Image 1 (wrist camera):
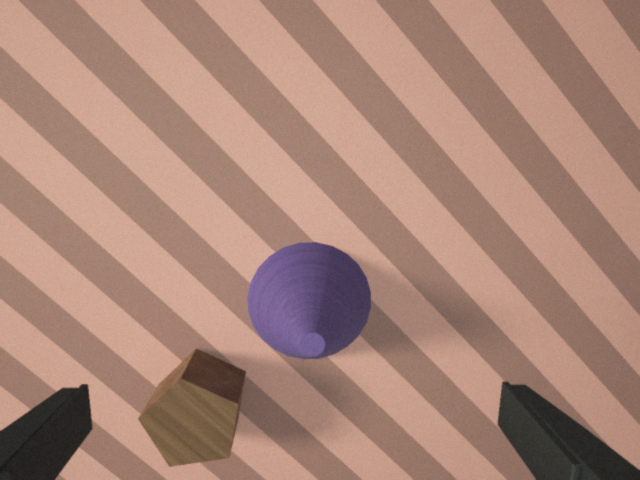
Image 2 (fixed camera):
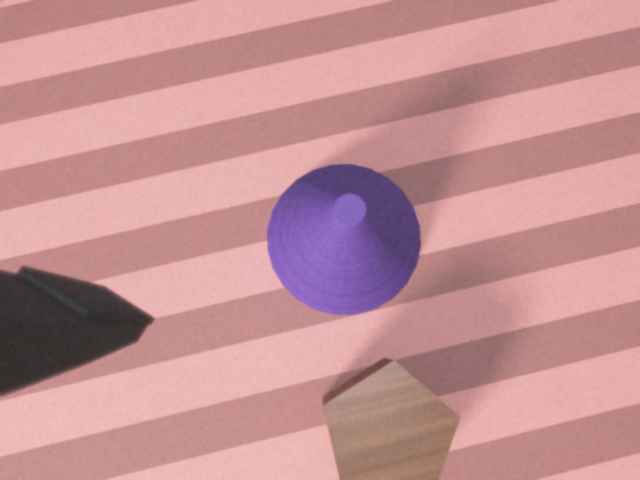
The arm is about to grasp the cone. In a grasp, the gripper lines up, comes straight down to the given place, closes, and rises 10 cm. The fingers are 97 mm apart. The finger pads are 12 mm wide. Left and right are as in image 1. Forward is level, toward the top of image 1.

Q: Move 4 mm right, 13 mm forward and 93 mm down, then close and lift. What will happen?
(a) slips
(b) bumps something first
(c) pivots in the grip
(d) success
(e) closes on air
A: e
